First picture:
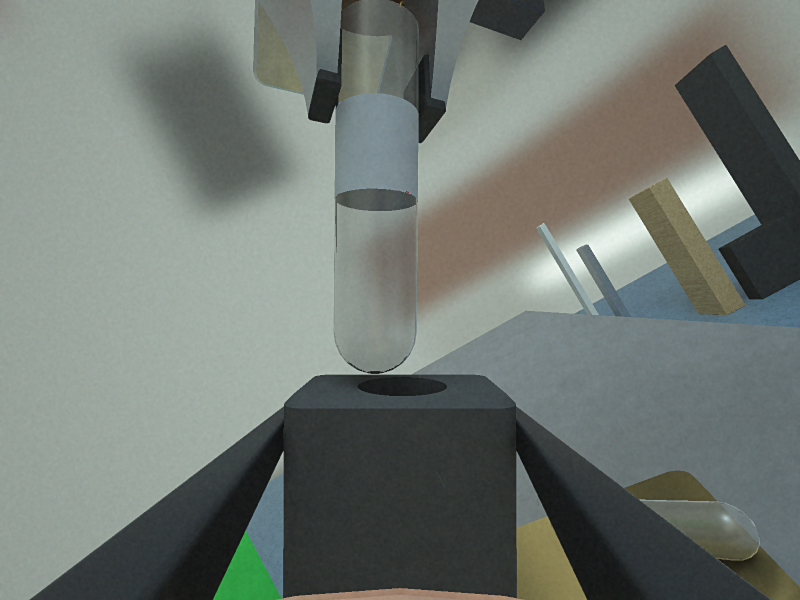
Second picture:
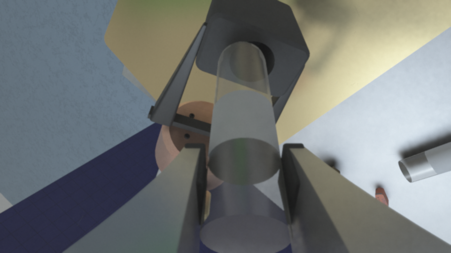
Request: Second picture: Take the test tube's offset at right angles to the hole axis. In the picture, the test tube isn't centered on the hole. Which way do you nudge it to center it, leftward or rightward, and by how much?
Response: Rightward, 6 mm

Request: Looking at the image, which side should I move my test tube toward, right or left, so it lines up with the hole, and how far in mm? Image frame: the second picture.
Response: Right, 6 mm

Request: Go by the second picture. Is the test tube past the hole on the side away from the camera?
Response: No

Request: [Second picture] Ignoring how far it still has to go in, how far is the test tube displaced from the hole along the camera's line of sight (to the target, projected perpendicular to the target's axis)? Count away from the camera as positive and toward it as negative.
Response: -7 mm
